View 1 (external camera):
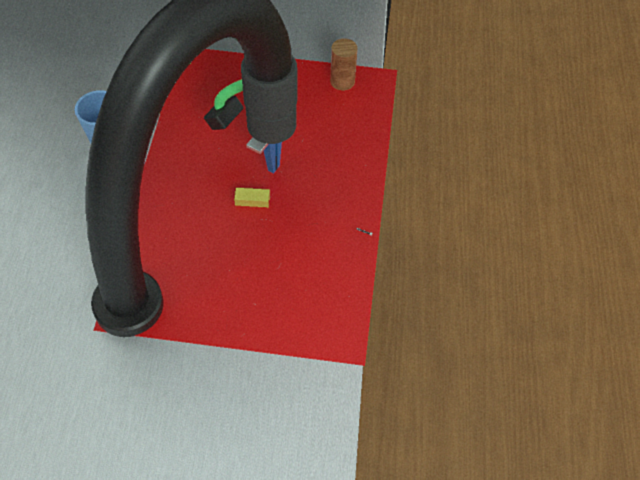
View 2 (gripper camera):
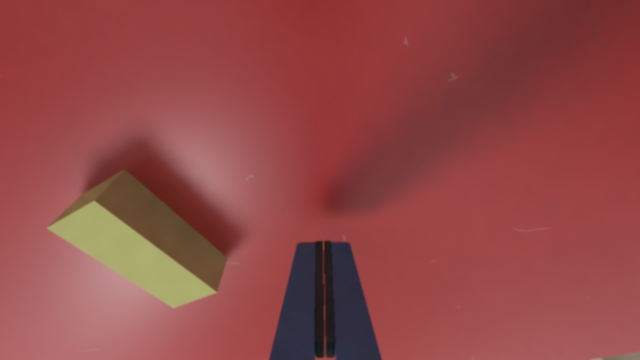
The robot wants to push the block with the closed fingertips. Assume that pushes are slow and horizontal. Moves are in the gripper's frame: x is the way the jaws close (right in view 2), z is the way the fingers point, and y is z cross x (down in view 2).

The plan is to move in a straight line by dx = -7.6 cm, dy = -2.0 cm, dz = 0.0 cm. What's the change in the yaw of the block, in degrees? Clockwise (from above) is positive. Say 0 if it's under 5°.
-37
